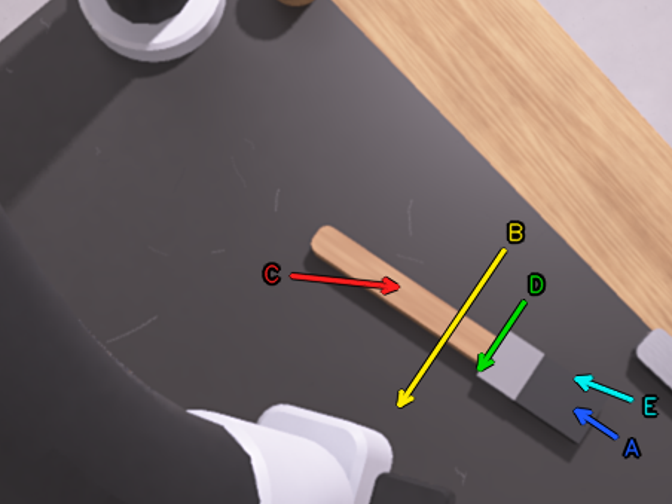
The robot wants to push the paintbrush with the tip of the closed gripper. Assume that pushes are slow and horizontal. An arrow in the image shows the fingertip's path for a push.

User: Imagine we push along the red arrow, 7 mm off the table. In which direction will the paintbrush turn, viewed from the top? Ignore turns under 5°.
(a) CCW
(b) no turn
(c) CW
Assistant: c
